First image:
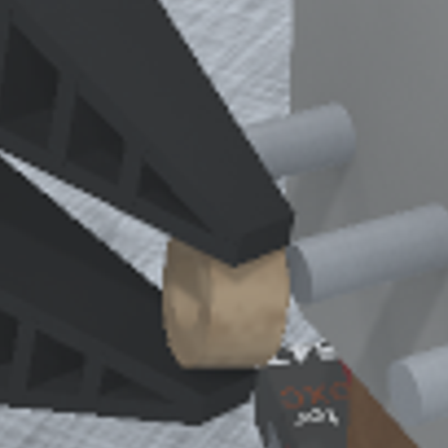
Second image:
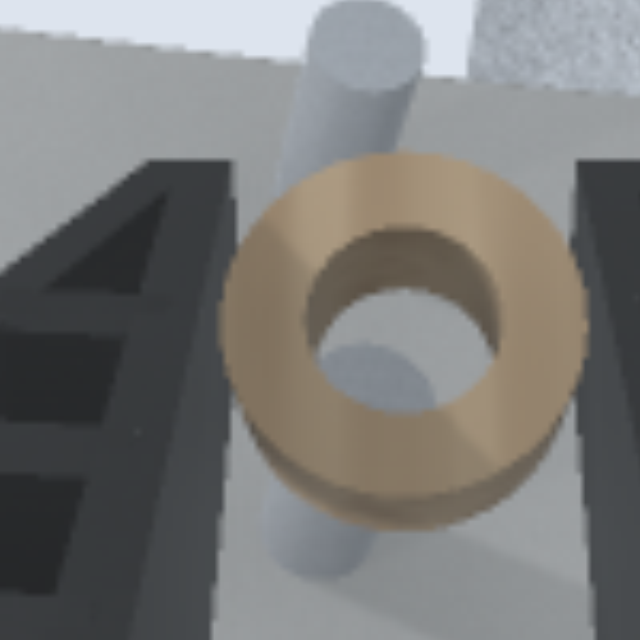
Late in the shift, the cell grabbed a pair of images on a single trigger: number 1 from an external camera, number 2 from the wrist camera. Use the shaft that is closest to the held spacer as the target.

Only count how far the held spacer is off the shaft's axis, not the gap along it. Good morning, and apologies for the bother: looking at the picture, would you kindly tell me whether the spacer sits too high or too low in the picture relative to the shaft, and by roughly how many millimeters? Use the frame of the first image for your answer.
Too low, by 0.9 mm
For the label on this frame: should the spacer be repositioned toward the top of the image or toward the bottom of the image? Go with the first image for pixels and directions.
Top
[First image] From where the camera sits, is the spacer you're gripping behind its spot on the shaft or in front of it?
Behind
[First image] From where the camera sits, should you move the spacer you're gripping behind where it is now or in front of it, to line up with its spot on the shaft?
In front
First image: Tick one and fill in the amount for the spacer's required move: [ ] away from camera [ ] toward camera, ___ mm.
Toward camera, 0.9 mm
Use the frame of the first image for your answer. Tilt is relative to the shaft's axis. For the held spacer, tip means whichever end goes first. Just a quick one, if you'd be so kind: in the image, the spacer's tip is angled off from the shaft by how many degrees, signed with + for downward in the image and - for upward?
+15°
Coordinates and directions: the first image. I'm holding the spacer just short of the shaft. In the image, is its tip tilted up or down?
Down
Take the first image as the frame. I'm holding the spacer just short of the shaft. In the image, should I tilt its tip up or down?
Up
